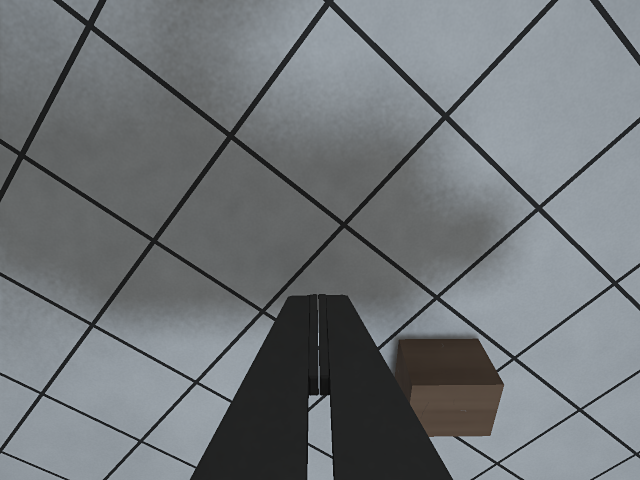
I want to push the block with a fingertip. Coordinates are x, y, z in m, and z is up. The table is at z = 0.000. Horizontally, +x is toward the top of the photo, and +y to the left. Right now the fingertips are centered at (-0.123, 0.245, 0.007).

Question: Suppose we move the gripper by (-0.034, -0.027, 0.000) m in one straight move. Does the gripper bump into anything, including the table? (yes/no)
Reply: yes

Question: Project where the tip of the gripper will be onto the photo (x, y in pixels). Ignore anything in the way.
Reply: (396, 383)
